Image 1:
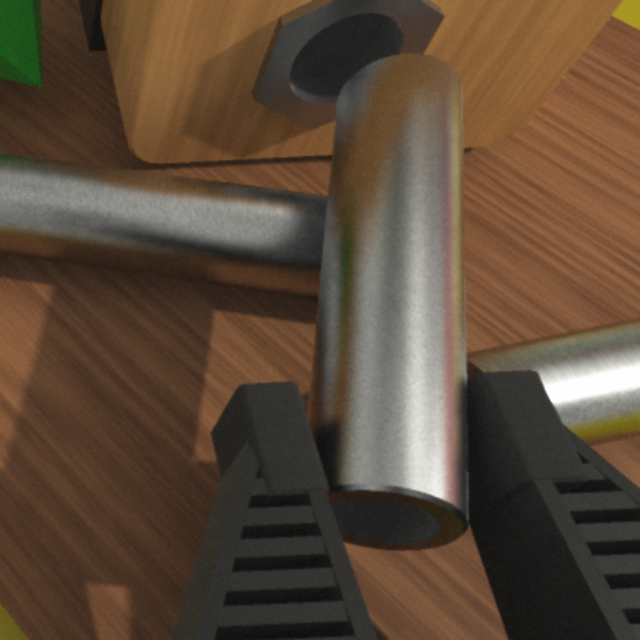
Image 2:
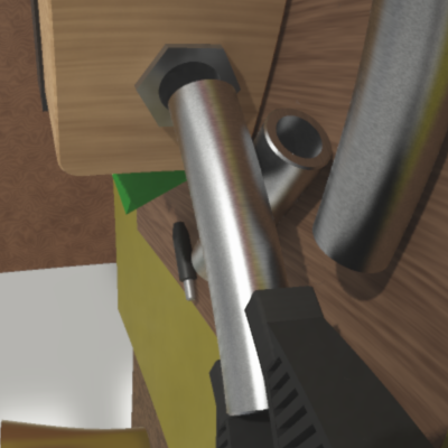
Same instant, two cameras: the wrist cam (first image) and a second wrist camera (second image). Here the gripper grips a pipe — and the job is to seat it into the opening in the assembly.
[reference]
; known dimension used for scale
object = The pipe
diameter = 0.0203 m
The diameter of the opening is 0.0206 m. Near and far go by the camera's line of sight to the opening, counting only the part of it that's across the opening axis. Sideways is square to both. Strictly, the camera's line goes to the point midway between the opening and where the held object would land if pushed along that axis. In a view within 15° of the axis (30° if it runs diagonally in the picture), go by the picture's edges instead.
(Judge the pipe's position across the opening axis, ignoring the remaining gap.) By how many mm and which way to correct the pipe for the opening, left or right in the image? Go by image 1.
4.9 mm left
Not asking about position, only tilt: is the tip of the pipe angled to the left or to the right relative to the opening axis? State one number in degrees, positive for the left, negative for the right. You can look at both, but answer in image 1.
-15
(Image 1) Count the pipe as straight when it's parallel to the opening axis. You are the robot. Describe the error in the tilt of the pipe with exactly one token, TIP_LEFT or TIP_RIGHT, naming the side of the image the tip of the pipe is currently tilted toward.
TIP_RIGHT
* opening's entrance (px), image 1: [344, 60]
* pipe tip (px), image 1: [397, 100]
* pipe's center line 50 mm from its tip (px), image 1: [388, 314]
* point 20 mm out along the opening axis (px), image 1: [376, 132]
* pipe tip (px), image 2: [202, 100]
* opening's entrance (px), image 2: [190, 89]
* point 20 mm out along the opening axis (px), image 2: [210, 128]
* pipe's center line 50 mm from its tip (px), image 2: [245, 267]
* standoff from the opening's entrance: 13.4 mm
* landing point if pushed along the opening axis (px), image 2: [188, 75]
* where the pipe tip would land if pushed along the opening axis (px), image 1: [374, 54]
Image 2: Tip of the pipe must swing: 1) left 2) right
1
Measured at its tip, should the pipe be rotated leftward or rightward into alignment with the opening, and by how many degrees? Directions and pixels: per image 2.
Leftward, 9°
